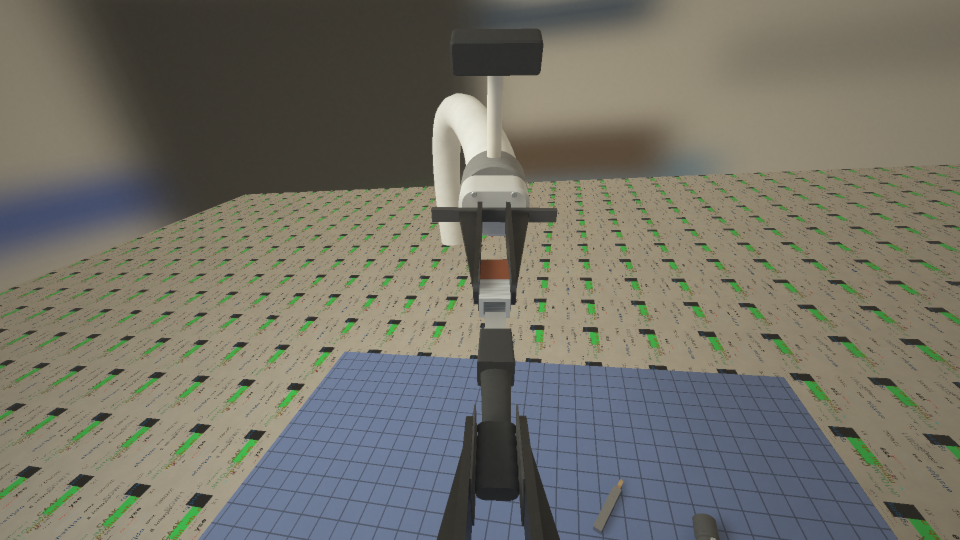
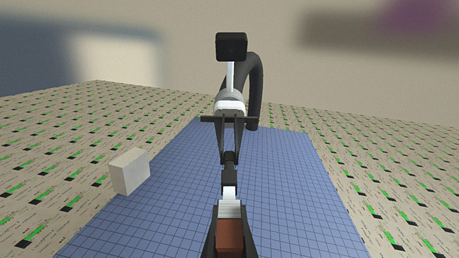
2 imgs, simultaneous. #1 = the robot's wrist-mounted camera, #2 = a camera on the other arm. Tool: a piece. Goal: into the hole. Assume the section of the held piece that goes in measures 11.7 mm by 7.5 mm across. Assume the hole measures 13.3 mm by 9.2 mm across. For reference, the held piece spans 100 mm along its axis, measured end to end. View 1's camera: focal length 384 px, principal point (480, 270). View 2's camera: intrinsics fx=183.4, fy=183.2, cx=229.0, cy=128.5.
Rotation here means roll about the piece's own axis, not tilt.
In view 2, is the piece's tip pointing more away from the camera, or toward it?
toward
